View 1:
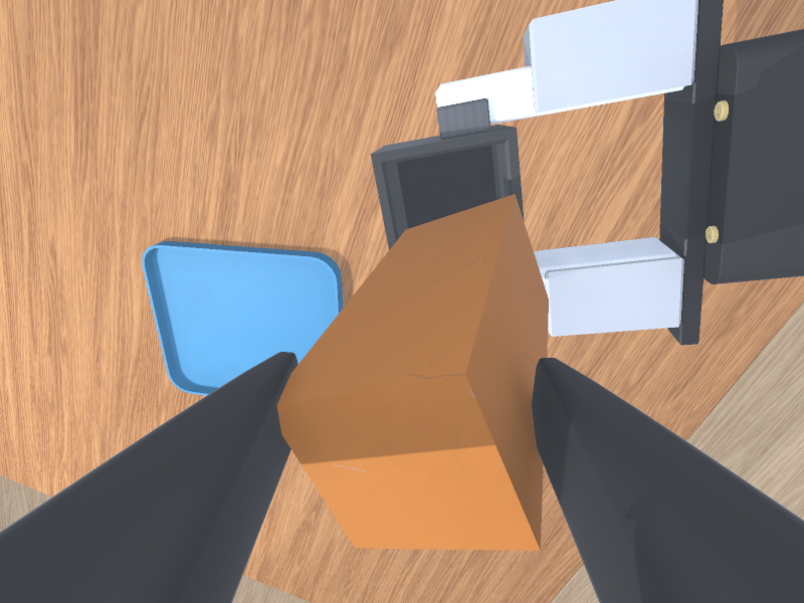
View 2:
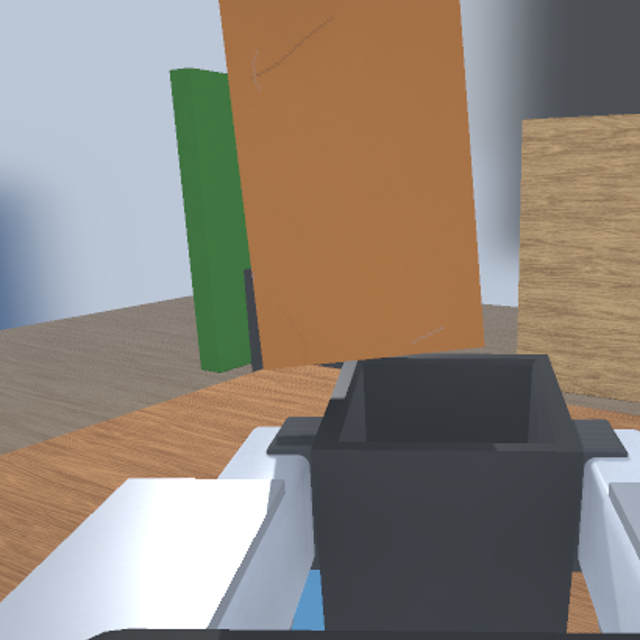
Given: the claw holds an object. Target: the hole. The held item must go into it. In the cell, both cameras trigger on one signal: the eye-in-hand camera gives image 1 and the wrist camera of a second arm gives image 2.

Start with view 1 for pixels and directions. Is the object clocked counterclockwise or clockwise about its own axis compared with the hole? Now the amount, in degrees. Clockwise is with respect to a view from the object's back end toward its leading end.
Counterclockwise, 12.4 degrees

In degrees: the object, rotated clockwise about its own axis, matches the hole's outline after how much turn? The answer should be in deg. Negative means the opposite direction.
12.4

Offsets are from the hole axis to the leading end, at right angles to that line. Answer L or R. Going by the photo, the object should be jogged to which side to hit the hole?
L

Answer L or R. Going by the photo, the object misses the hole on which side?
R
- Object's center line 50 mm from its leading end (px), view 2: (337, 47)
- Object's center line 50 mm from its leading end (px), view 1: (441, 362)
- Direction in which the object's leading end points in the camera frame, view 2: [0.08, 0.99, 0.15]
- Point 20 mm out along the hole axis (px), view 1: (454, 228)
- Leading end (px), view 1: (476, 264)

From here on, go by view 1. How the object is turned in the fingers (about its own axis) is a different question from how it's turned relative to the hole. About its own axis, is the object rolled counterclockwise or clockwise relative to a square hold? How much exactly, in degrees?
Counterclockwise, 24.5 degrees
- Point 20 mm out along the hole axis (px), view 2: (448, 292)
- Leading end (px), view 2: (367, 347)
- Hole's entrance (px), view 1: (451, 213)
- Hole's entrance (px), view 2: (447, 394)
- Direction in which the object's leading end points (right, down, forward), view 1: [0.28, -0.48, 0.83]

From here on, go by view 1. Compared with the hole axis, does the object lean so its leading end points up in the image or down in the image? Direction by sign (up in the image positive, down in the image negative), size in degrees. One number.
7.3

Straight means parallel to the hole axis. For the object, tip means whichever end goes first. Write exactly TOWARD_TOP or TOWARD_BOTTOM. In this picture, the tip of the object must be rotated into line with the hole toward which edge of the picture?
TOWARD_BOTTOM
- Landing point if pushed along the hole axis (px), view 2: (369, 405)

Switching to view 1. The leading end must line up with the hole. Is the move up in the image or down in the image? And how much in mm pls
Up, 13 mm

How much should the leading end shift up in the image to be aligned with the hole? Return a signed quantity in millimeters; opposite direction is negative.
13
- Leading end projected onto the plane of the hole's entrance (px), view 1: (473, 253)

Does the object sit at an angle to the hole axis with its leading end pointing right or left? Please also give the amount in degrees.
Right, 12.6 degrees

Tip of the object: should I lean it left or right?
Left.

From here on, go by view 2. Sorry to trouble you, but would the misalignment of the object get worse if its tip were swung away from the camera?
No

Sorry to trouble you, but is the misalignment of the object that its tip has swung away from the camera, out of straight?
No

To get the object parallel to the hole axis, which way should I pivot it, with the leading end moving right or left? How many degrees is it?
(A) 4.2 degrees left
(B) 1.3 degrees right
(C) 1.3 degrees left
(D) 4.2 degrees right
A

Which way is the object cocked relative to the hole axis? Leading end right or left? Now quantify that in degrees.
Right, 4.2 degrees
